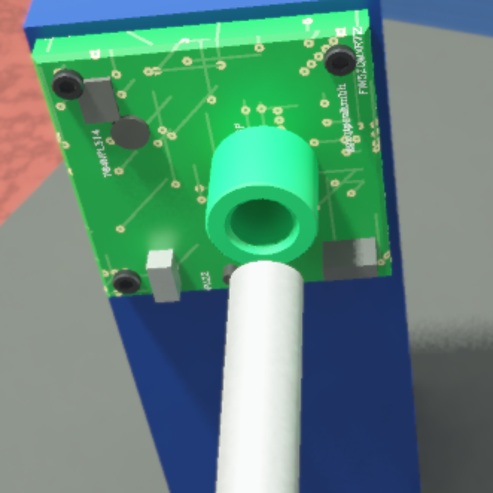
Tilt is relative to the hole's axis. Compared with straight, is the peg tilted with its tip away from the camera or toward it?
It's tilted with its tip toward the camera.
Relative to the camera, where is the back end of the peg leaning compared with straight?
Away from the camera
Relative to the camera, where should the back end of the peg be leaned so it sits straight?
Toward the camera
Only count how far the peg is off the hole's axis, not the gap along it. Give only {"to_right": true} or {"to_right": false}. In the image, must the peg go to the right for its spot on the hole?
{"to_right": false}
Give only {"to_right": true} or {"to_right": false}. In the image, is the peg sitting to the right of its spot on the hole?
{"to_right": true}
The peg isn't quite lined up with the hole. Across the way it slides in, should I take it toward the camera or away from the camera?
away
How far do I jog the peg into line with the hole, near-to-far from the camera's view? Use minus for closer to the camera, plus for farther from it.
+18.2 mm
